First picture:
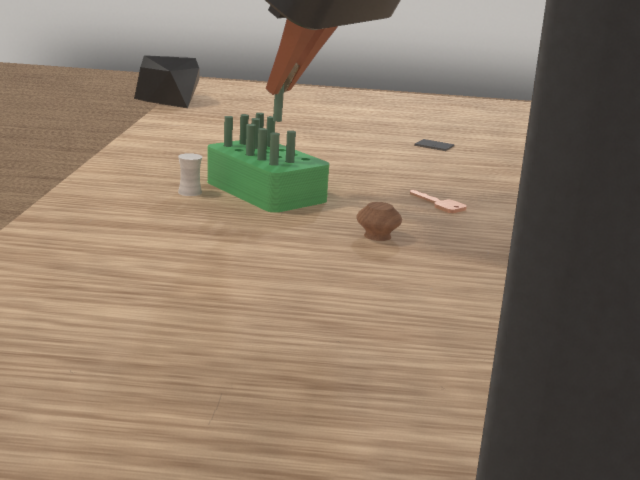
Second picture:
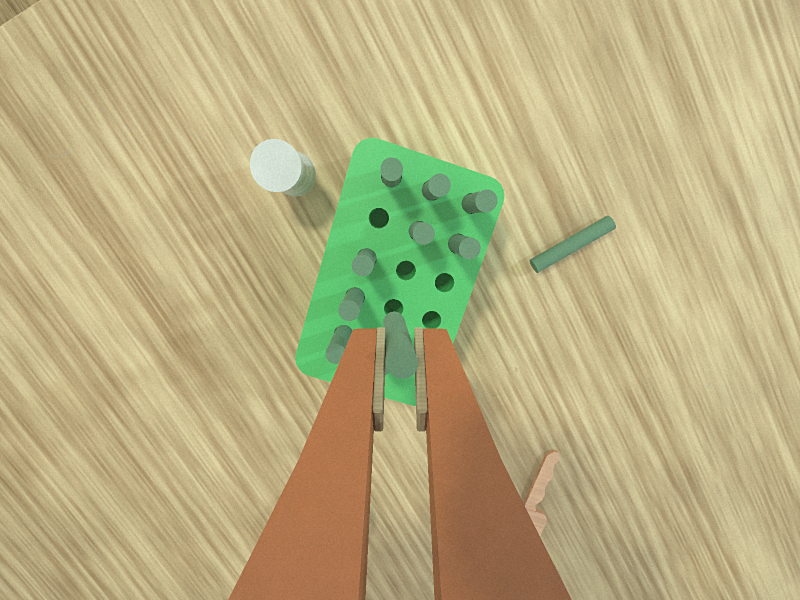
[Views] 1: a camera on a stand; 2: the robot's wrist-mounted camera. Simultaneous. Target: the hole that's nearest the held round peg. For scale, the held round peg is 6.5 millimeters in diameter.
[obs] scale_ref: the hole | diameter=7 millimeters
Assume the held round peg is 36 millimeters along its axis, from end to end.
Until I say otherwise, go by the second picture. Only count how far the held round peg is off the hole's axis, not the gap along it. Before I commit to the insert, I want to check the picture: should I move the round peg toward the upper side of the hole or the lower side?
Move it toward the lower side in the picture.

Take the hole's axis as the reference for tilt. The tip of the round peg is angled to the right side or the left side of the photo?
It is angled to the left side.
